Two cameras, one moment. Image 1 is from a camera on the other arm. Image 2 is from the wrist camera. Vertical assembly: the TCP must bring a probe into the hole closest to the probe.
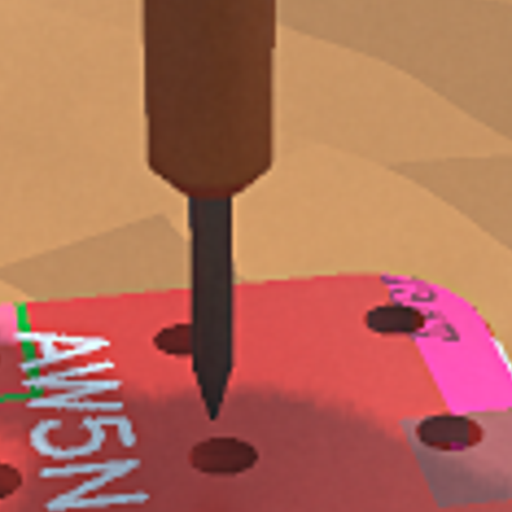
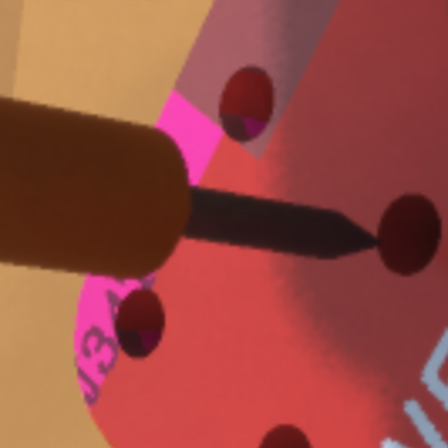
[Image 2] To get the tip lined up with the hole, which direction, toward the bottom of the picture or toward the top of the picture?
Up
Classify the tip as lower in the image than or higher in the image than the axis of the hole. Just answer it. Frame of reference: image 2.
Lower
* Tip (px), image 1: (213, 419)
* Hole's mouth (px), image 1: (222, 456)
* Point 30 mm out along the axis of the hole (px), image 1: (215, 118)
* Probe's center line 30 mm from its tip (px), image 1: (209, 72)
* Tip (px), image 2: (379, 243)
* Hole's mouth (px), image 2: (408, 234)
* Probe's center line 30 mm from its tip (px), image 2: (53, 189)
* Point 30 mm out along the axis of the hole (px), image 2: (96, 183)
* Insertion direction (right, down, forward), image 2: [0.75, 0.00, 0.66]
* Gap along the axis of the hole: 3 mm
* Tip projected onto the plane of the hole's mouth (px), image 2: (409, 248)
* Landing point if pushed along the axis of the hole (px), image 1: (214, 452)
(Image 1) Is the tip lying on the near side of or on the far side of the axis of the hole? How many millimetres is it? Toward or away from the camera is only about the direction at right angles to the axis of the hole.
Far side, 1 mm
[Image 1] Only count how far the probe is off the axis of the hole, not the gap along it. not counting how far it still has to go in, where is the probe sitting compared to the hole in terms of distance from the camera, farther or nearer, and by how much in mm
farther, 1 mm
